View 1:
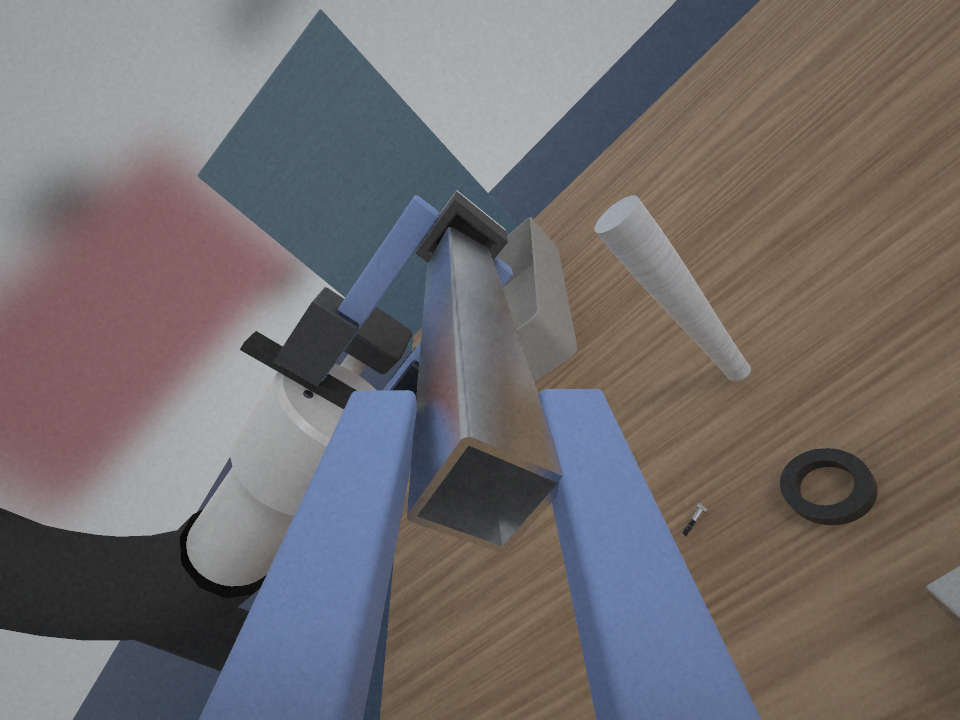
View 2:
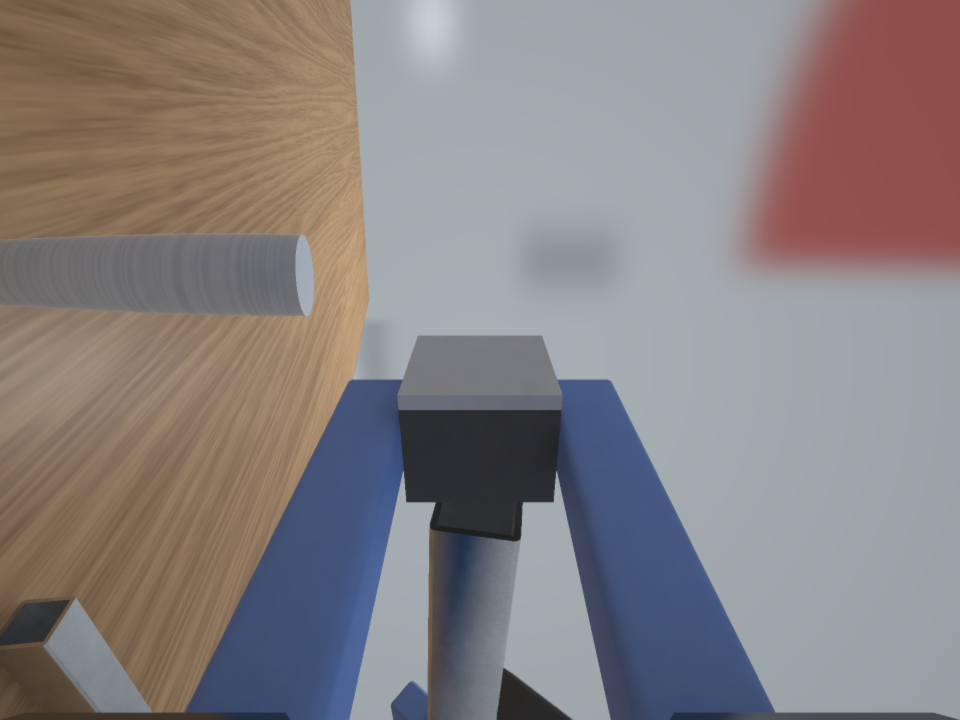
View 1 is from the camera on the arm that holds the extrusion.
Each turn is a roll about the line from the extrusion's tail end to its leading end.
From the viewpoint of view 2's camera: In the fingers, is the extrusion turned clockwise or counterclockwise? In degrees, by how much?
Counterclockwise, 31.5 deg

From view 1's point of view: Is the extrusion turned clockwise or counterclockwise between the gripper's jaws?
Clockwise

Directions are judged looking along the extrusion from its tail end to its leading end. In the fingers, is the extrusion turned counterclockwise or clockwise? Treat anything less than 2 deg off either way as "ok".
Clockwise

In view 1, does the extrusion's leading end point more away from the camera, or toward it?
Away
